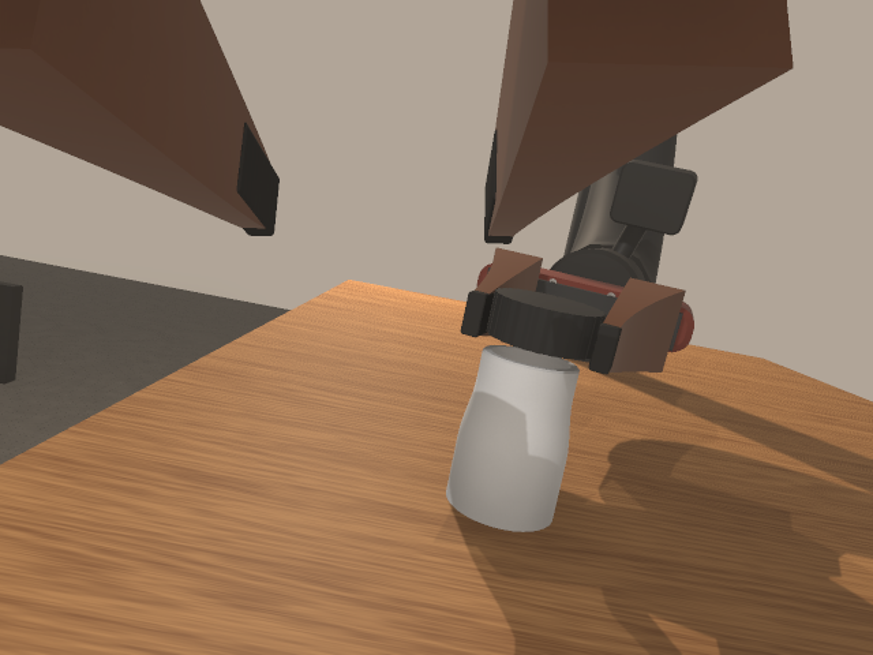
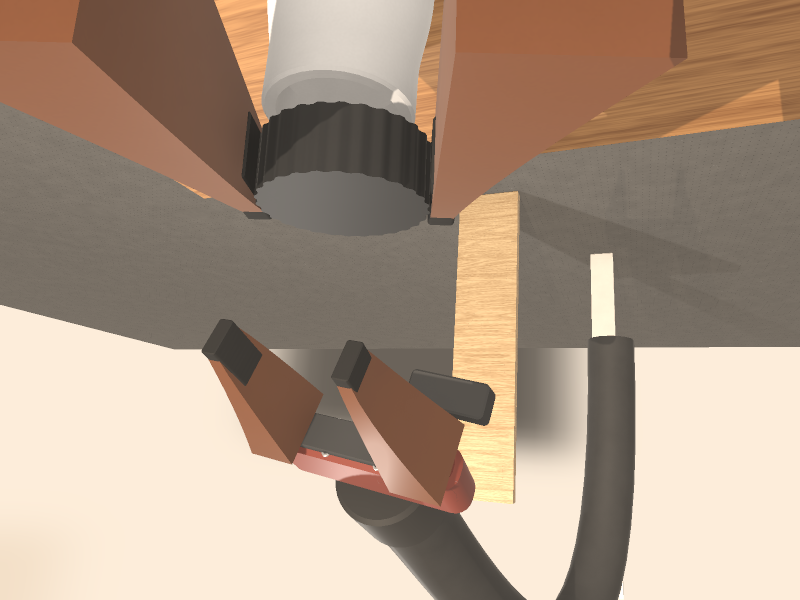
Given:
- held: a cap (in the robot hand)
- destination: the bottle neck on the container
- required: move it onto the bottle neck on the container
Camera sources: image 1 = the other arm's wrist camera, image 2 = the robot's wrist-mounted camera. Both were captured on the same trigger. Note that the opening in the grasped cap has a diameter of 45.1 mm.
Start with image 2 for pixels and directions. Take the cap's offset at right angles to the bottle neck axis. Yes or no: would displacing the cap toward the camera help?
Yes
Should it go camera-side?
Yes.
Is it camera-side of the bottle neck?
No.
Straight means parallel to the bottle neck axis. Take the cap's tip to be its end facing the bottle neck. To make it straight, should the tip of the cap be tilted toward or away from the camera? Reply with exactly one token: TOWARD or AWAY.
AWAY
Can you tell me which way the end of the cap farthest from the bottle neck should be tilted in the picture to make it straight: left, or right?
Left
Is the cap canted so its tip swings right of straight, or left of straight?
Left
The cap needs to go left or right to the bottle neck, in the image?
Left
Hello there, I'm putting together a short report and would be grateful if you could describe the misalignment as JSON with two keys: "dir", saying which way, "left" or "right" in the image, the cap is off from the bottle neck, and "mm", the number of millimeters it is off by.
{"dir": "right", "mm": 3}
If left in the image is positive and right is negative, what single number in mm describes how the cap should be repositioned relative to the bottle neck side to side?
+3 mm
